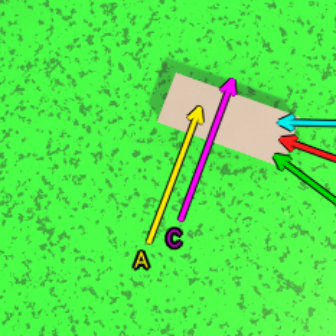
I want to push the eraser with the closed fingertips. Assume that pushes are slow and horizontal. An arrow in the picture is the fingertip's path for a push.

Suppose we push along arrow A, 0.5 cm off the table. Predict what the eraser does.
It slides, and turns clockwise by about 30° (seen from above).
